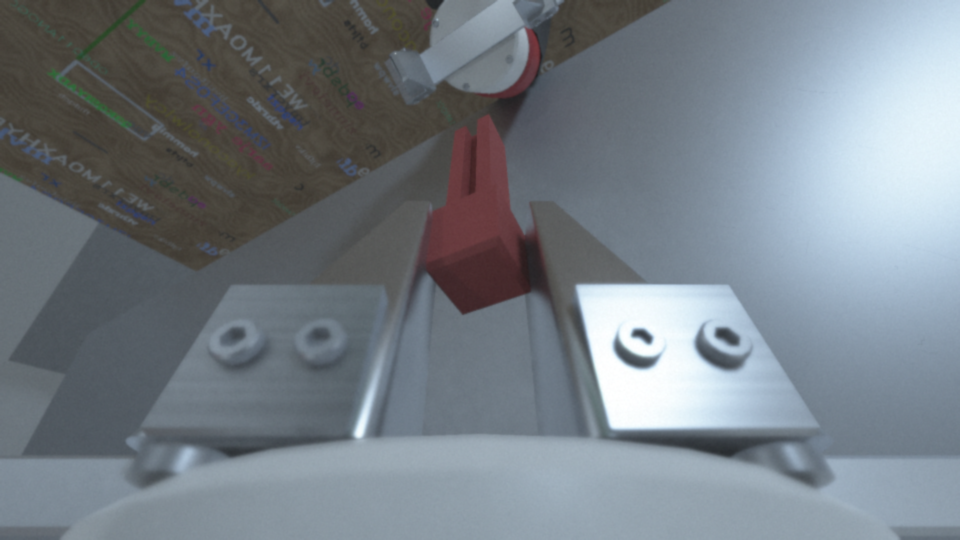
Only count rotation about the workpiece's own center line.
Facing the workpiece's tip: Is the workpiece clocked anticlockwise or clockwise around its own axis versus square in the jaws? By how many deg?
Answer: 27 degrees clockwise
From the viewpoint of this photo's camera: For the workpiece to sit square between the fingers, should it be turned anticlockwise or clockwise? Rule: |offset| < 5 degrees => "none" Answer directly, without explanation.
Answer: Clockwise
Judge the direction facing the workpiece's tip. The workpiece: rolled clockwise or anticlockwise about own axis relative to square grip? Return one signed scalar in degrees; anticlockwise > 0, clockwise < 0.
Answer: -27
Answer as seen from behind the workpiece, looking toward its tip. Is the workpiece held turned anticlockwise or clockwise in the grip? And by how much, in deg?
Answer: 27 degrees anticlockwise
